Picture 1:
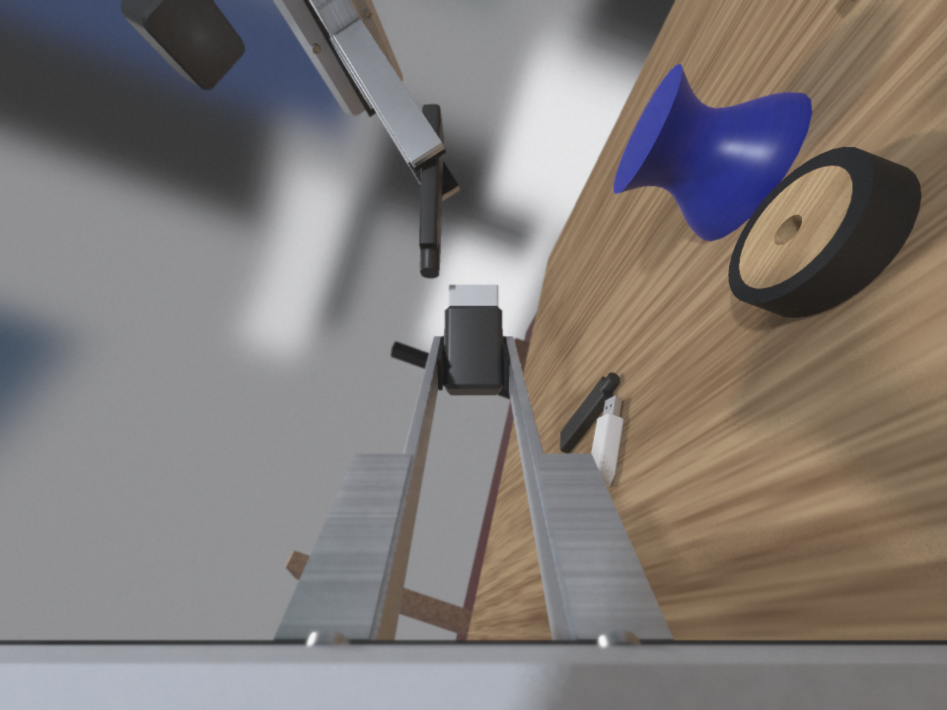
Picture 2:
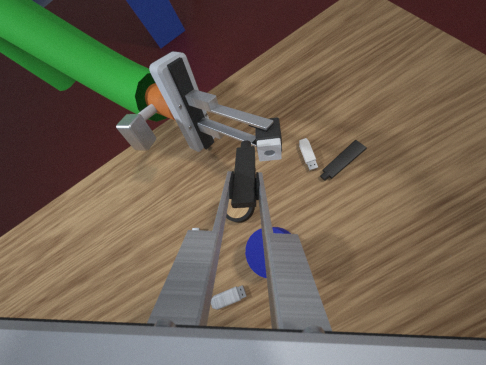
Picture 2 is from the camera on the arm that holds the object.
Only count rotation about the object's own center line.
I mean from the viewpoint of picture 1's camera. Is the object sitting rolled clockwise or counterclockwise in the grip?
clockwise

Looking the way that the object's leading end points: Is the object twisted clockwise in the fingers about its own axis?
no

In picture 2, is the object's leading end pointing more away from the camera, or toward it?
away
